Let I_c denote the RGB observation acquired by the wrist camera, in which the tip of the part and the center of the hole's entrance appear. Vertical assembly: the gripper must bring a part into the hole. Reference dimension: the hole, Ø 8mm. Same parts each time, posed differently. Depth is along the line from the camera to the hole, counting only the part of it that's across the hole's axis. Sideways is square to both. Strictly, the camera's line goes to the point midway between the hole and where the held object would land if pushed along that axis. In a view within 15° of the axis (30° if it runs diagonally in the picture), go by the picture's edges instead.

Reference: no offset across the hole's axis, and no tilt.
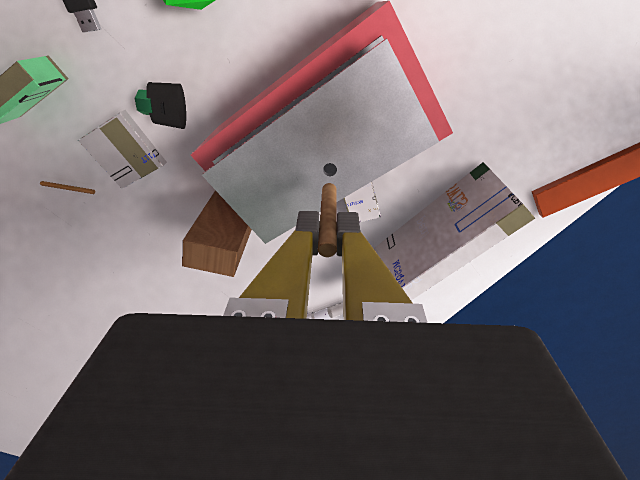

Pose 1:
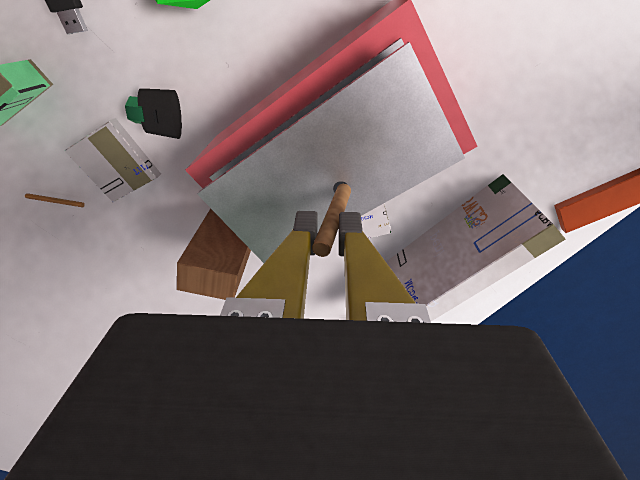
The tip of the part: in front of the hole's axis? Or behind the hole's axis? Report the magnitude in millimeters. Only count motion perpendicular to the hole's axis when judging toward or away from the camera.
Behind, 0.6 mm

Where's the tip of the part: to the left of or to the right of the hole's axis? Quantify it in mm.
Right, 1.6 mm

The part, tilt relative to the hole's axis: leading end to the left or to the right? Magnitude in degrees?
Right, 11 degrees

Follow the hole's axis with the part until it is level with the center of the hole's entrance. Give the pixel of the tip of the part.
[344, 189]

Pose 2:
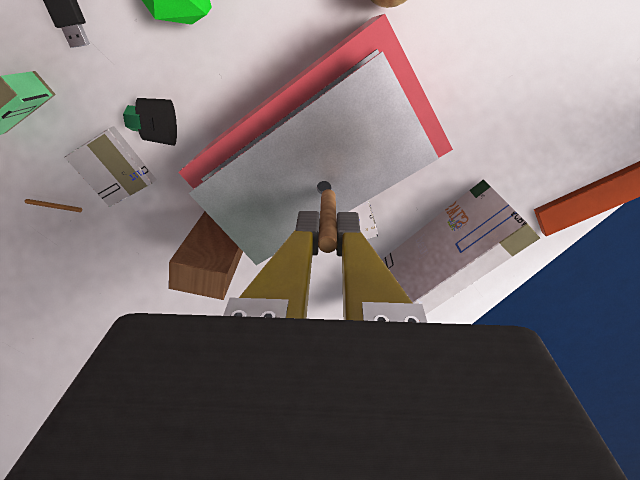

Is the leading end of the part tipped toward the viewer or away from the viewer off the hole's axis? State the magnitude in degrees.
Away, 4 degrees

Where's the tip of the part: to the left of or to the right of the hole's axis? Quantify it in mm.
Right, 2.5 mm

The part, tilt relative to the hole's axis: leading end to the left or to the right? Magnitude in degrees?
0 degrees

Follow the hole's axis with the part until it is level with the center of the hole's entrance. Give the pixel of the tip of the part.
[328, 188]

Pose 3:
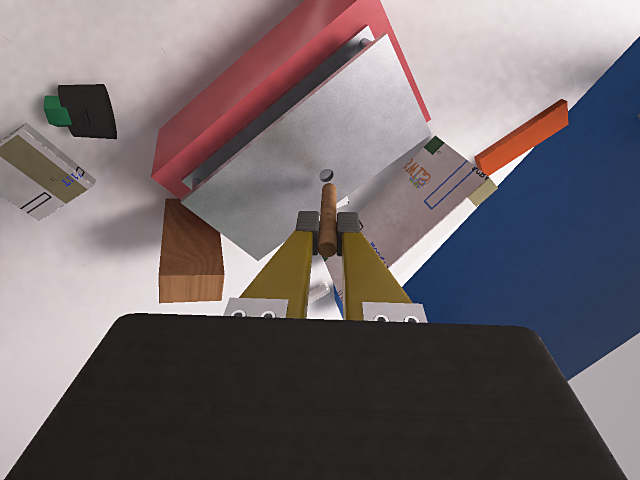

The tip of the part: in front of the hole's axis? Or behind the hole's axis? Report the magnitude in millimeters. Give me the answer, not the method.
Behind, 0.4 mm

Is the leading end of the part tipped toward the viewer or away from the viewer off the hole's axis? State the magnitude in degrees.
Away, 14 degrees

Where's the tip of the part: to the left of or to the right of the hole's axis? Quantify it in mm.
Left, 2.3 mm

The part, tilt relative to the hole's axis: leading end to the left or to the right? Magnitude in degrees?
Right, 13 degrees

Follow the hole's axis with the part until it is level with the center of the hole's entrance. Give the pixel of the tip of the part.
[323, 178]

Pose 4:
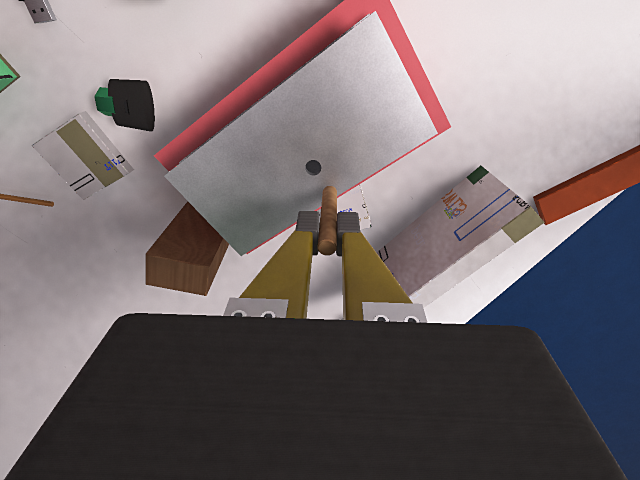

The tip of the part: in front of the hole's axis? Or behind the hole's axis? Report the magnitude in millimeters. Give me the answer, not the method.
Behind, 12.8 mm

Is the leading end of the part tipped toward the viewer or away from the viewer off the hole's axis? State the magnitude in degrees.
Toward, 1 degree

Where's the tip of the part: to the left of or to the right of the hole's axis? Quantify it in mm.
Right, 8.3 mm

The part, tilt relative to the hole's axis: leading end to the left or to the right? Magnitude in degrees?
Right, 2 degrees

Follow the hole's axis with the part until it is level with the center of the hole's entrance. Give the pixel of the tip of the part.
[329, 191]

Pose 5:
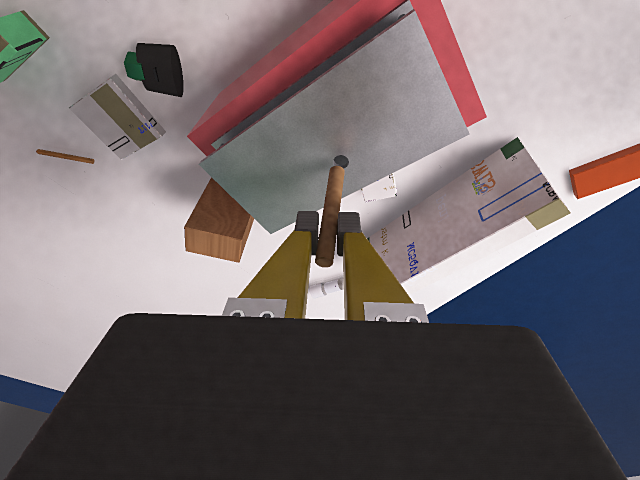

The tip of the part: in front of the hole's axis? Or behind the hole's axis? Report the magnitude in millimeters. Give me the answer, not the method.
In front, 0.2 mm

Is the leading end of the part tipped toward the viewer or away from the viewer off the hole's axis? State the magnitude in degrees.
Toward, 10 degrees

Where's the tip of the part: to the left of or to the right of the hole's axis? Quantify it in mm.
Left, 1.5 mm

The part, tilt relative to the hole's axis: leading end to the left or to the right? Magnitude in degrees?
Right, 2 degrees

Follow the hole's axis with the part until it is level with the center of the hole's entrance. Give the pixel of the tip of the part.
[338, 161]

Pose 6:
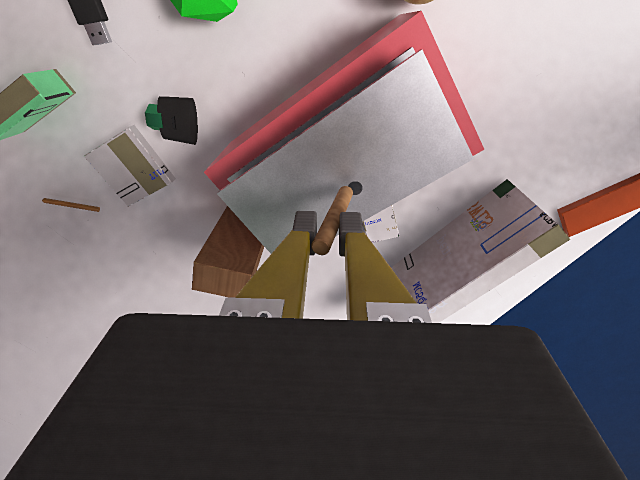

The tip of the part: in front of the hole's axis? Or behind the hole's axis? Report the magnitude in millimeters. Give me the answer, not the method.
In front, 2.1 mm

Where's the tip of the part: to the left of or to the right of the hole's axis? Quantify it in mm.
Left, 4.9 mm

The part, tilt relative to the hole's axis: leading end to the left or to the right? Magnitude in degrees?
Right, 12 degrees

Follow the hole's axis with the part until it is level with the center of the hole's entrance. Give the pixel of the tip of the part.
[345, 185]

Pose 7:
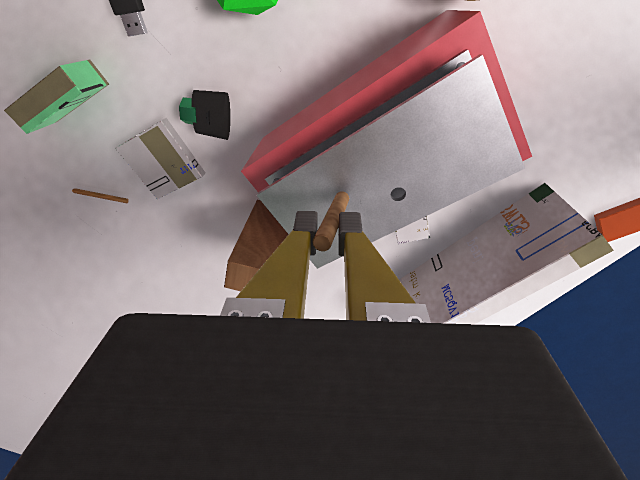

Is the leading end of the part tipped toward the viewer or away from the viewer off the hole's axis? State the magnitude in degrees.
Away, 9 degrees

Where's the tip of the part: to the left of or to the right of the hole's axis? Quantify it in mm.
Left, 28.7 mm

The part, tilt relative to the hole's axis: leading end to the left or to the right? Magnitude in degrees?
Right, 6 degrees

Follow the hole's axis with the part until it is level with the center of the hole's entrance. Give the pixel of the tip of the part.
[342, 193]
